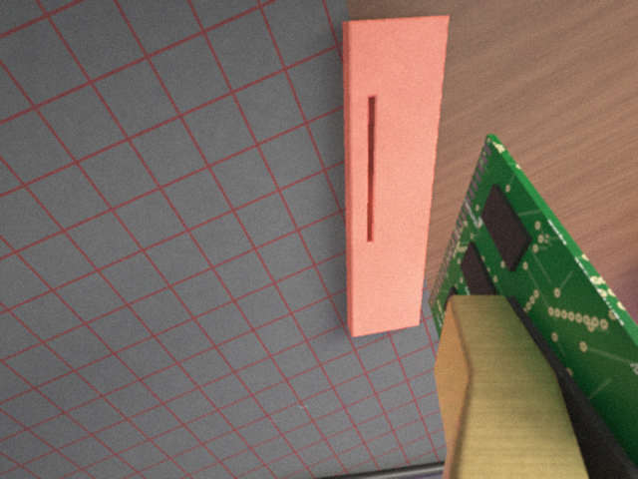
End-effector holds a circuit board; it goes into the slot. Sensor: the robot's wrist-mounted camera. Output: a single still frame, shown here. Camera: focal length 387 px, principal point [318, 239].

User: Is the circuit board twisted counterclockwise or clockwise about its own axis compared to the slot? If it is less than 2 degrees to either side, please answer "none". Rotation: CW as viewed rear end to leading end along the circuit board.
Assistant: Clockwise
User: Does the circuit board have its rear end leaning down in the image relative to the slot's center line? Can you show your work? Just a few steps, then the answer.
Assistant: Leading end at [455, 232]
10 mm back along its center line: [468, 264]
If it were straight, that would be at [478, 254]
The difference has a component of 10.5 px down in the image
At about 4.14 px/mm, that's 10.5 / 4.14 = 2.5 mm
Its rear end leans asin(2.5 / 10) = 14° that way, so its leading end points up in the image
=> Yes
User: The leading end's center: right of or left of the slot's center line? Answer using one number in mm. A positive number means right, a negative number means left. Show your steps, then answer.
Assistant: Leading end at [455, 232], slot at [371, 176]
Gap along the axis ≈ 45.9 mm
Pushed straight in, it lands at [386, 170]
Its miss has a component of 15.2 px right
Scale that way ≈ 2.86 px/mm
Offset = 15.2 / 2.86 = 5.3 mm
=> 5.3
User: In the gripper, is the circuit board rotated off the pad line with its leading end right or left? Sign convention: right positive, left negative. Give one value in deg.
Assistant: -2
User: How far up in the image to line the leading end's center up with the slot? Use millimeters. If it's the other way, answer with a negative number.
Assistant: -1.9
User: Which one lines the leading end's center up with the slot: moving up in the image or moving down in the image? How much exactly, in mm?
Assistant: Down, 1.9 mm
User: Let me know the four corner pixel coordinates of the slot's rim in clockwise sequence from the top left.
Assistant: [369, 97], [375, 96], [372, 242], [367, 243]
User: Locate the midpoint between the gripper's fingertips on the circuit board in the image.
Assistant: [508, 336]
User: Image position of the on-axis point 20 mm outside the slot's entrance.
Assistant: [392, 199]
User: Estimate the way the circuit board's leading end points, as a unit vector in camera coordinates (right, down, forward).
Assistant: [-0.03, -0.69, 0.73]
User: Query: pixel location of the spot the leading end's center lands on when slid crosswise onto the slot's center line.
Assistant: [432, 242]
